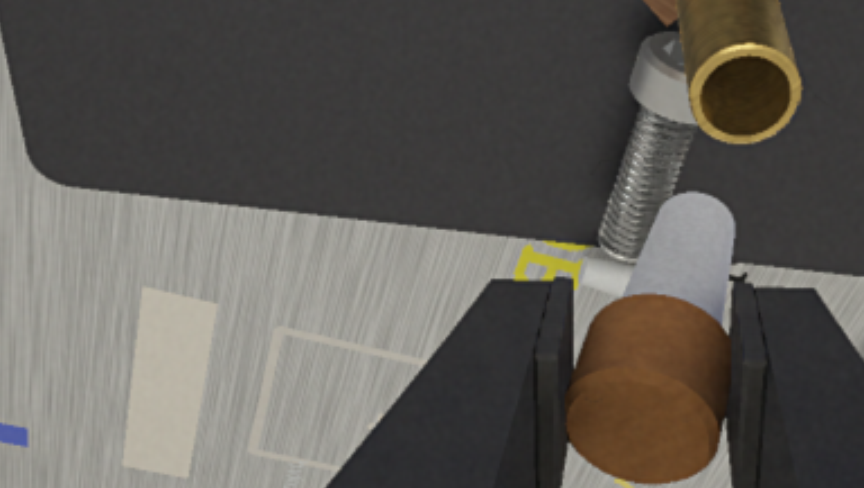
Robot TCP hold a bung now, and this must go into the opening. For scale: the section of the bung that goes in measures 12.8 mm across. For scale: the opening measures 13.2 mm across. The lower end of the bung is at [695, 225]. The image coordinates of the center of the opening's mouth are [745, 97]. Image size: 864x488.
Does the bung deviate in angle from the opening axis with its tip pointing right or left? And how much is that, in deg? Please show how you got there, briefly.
Tip at [695, 225]
30 mm back along its center line: [653, 375]
If it were straight, that would be at [715, 382]
The difference has a component of 59.2 px left
At about 8.7 px/mm, that's 59.2 / 8.7 = 6.8 mm
Its rear end leans asin(6.8 / 30) = 13° that way, so its tip points right
Answer: Right, 13 degrees
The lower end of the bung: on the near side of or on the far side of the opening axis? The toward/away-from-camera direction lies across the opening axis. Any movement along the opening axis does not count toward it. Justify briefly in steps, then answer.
Tip at [695, 225], opening at [745, 97]
Gap along the axis ≈ 22.0 mm
Pushed straight in, it lands at [684, 136]
Its miss has a component of 28.3 px to the far side
Scale that way ≈ 5.91 px/mm
Offset = 28.3 / 5.91 = 4.8 mm
Answer: Far side
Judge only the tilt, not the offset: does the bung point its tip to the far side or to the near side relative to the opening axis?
Far side
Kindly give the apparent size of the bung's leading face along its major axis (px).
79 px
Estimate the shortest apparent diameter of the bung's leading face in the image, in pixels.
64 px
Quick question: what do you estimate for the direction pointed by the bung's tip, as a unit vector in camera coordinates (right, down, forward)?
[0.19, -0.65, 0.73]
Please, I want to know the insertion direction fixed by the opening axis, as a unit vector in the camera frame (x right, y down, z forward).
[-0.04, -0.68, 0.74]
